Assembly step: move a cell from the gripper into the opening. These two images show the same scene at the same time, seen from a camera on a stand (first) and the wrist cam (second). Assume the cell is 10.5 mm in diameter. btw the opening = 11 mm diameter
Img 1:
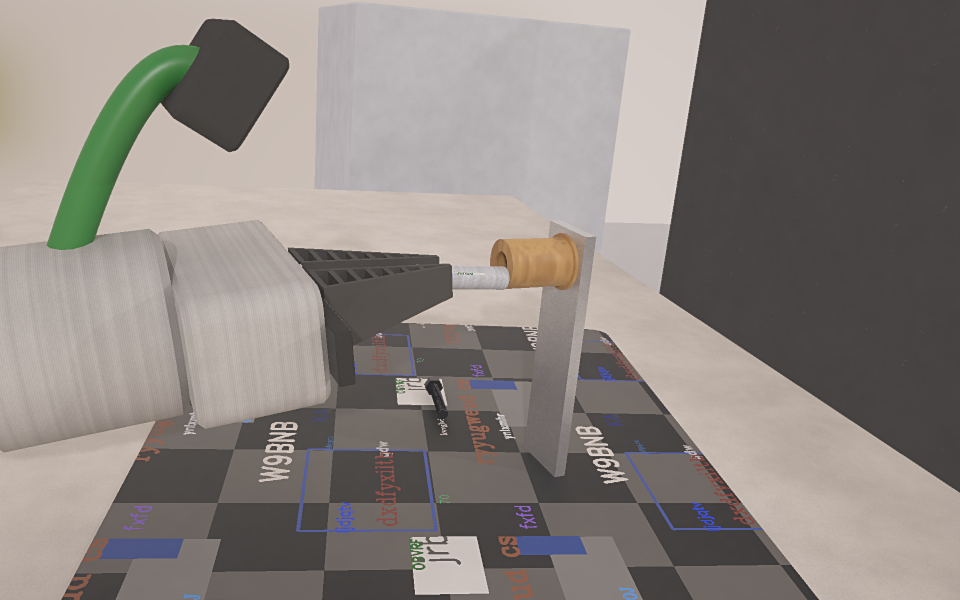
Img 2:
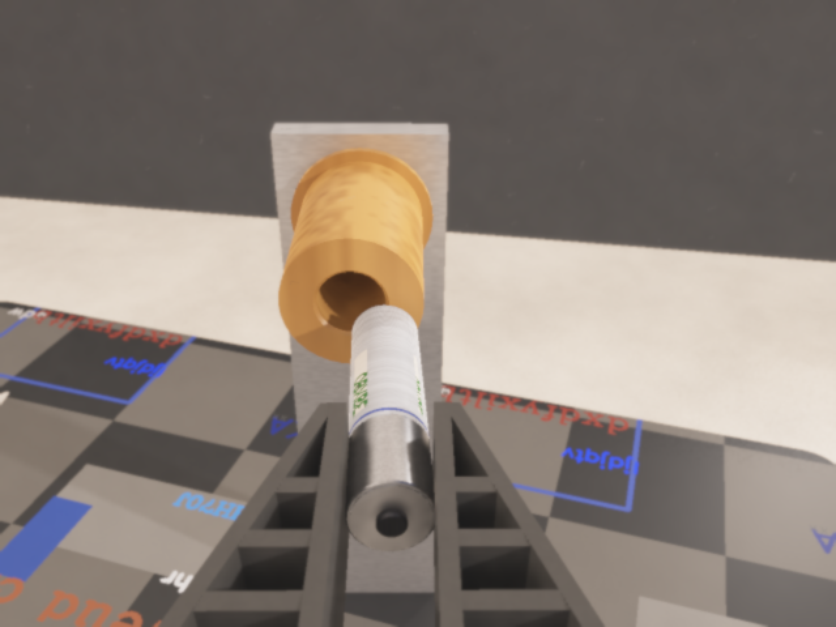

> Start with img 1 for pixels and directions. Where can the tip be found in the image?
[504, 278]
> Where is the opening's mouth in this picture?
[501, 264]
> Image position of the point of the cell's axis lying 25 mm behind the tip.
[455, 277]
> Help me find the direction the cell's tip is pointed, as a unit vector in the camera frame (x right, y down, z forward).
[0.87, 0.00, 0.49]
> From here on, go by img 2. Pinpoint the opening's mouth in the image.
[351, 303]
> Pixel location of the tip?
[384, 333]
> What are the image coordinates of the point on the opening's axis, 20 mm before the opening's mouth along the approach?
[341, 378]
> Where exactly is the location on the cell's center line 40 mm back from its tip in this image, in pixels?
[390, 496]
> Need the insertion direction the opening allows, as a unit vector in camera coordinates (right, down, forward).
[0.00, -0.52, 0.85]
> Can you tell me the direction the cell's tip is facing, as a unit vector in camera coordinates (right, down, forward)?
[-0.05, -0.46, 0.89]
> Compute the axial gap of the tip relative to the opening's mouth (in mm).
0.6 mm
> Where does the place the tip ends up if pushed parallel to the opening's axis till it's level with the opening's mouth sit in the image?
[384, 331]
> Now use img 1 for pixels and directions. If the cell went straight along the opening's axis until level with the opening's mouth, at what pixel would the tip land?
[505, 278]
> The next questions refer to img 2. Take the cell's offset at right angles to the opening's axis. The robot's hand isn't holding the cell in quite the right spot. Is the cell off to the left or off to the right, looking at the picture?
It's off to the right.
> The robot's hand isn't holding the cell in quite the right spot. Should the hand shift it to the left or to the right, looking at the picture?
It should shift it to the left.
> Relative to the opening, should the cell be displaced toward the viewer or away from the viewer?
Toward the viewer
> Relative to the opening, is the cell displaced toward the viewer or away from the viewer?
Away from the viewer
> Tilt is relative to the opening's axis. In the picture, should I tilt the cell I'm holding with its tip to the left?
No
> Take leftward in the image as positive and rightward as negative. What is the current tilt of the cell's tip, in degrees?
2°
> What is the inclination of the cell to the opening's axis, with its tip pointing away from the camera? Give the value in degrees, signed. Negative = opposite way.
5
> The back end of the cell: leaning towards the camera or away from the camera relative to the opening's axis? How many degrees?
towards, 5°
